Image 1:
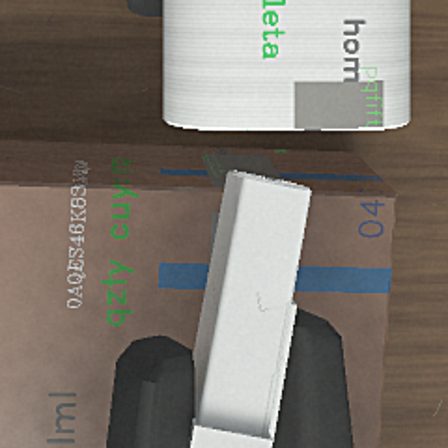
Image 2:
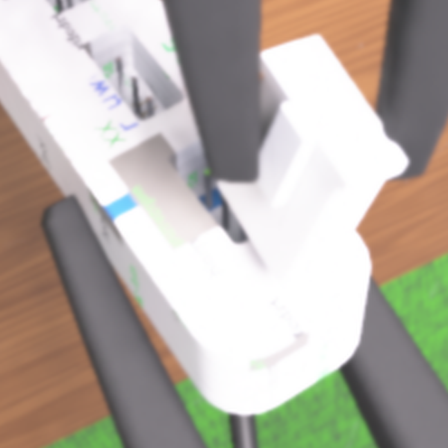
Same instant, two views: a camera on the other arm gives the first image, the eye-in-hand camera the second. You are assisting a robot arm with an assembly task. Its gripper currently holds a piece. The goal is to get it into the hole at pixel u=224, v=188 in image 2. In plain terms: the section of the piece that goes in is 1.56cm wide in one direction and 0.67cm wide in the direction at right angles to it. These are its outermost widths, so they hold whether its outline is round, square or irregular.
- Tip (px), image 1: (267, 178)
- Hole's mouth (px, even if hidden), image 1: (255, 104)
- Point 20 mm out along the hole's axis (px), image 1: (254, 281)
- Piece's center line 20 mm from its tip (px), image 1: (230, 380)
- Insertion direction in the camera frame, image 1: [0.00, -1.00, -0.01]
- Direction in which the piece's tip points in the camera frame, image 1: [0.19, -0.97, 0.14]
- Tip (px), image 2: (271, 226)
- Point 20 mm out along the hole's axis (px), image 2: (221, 90)
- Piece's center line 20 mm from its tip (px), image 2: (320, 131)
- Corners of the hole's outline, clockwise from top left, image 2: (166, 157), (214, 131), (285, 219), (235, 248)
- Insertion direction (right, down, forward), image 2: [0.01, 0.59, 0.81]
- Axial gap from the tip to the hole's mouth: 6.3 mm
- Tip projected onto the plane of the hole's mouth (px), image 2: (271, 254)
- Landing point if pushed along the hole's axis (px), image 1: (267, 116)
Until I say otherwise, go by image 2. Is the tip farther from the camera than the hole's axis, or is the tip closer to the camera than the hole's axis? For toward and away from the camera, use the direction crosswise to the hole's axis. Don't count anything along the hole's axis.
Closer
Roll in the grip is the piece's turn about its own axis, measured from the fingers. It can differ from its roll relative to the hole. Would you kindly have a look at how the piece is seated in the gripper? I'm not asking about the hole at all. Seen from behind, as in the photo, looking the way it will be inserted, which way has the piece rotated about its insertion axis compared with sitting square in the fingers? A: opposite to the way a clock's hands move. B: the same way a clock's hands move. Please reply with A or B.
A
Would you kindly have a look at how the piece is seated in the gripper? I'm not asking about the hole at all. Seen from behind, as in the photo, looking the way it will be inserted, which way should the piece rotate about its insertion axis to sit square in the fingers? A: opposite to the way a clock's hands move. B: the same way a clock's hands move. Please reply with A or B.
B
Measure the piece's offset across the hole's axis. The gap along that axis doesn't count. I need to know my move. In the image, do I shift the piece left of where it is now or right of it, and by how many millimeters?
Left of it, 5.7 mm
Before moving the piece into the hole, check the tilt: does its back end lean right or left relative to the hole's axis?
Right
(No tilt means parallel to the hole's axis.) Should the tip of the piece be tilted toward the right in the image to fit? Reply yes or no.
yes
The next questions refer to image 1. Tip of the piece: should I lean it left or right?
Left.
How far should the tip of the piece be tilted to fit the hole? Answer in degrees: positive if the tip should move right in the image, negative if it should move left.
-10.5°
